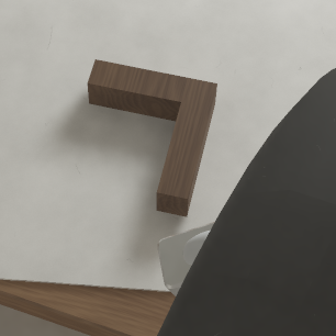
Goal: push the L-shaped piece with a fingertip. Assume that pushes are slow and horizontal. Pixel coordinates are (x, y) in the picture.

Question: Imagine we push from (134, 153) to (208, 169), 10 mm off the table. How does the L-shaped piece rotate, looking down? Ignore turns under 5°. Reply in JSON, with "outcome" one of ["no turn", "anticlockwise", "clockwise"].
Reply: {"outcome": "anticlockwise"}
